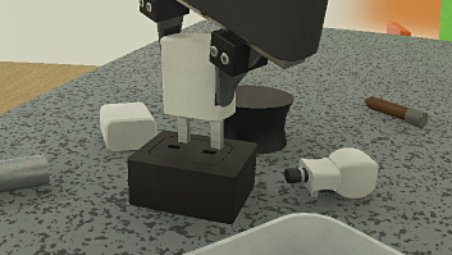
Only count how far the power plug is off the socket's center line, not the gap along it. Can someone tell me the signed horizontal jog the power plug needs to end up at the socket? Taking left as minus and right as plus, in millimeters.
-5.3 mm
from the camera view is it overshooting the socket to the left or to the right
to the right
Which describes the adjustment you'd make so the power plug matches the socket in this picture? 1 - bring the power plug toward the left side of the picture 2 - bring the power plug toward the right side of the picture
1
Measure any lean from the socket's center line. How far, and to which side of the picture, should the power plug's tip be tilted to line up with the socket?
2° to the left
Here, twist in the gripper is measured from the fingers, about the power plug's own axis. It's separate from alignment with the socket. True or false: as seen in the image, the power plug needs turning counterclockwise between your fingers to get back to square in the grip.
False
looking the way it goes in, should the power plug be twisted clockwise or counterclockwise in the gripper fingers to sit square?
clockwise
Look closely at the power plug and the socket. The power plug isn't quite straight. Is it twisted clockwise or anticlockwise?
clockwise
